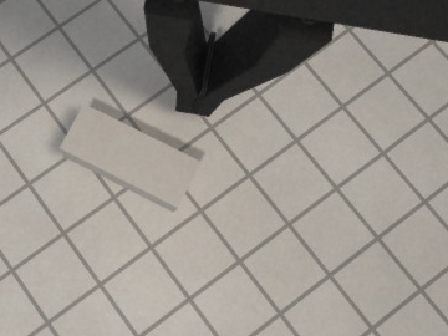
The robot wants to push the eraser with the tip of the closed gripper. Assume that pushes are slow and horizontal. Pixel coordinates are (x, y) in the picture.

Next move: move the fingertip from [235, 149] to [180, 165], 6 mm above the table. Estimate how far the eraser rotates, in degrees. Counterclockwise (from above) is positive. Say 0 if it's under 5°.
-13
